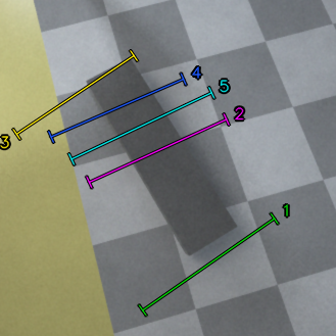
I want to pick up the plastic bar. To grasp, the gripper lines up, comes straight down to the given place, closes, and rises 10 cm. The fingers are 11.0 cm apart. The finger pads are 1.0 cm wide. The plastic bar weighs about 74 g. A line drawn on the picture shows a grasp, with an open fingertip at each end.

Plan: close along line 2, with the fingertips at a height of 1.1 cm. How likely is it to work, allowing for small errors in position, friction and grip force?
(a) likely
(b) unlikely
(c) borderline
a
